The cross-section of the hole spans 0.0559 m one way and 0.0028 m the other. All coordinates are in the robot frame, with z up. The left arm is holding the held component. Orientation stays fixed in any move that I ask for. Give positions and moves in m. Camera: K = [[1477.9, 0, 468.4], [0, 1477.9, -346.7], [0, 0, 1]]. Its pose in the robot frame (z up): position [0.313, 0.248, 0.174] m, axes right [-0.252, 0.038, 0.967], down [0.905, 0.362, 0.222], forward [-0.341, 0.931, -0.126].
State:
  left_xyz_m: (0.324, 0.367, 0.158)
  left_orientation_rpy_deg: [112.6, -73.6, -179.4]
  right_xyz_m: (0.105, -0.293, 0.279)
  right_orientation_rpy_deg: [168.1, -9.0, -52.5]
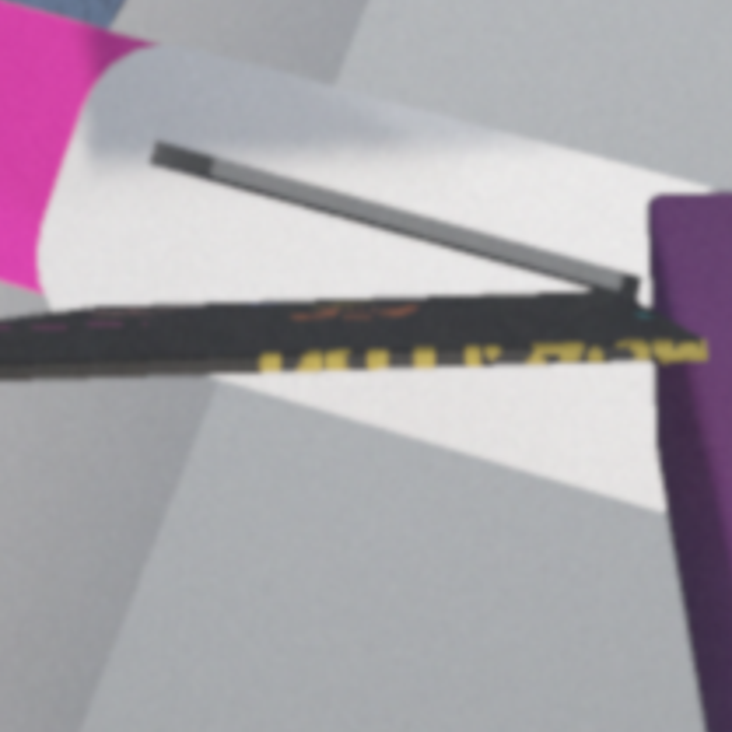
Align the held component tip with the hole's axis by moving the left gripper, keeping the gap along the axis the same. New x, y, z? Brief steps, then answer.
Now at (0.324, 0.367, 0.158)
Move by (-0.008, 0.000, 0.001)
x: 0.324 - 0.008 = 0.316
y: 0.367 + 0.000 = 0.367
z: 0.158 + 0.001 = 0.159
Answer: (0.316, 0.367, 0.159)
